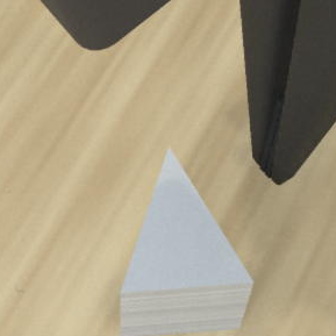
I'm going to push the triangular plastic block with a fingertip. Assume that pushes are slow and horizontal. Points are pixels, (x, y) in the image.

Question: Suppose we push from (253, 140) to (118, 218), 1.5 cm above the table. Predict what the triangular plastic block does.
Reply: It slides, and turns counterclockwise by about 50° (seen from above).

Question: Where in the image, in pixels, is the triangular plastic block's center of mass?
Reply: (177, 264)

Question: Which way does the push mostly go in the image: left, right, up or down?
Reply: left
